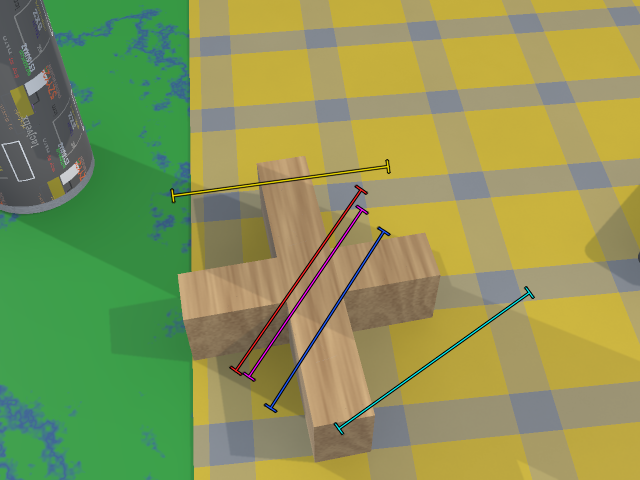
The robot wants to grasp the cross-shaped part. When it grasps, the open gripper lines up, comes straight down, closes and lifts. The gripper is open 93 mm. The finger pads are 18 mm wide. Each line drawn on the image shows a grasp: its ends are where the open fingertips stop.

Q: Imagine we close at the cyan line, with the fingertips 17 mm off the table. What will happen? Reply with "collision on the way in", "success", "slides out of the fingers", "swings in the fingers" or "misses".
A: collision on the way in
